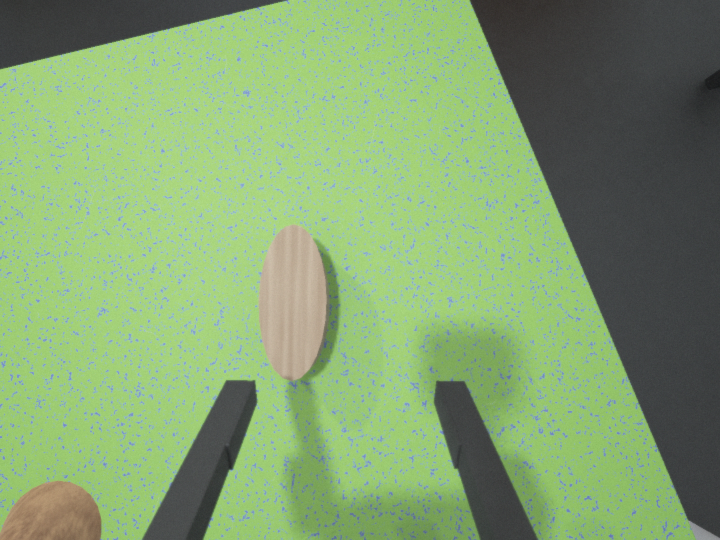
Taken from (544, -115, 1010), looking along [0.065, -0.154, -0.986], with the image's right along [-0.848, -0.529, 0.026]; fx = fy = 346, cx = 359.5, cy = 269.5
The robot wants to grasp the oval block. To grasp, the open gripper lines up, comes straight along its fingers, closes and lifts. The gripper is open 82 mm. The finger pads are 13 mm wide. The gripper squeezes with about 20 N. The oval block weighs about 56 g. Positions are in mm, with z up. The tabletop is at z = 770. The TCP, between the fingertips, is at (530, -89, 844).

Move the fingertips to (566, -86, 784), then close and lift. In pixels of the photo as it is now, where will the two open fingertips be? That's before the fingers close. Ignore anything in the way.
(232, 348) and (362, 348)

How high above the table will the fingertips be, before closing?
14 mm

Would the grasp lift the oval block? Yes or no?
Yes

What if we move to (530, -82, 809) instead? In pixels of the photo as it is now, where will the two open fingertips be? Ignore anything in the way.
(265, 391) and (413, 391)

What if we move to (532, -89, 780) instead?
(280, 371) and (408, 371)

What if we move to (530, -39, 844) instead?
(191, 495) and (379, 494)

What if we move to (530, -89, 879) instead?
(230, 408) and (457, 408)

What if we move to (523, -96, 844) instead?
(278, 385) and (455, 385)

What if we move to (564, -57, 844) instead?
(153, 412) and (336, 412)

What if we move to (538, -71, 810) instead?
(242, 401) and (391, 401)
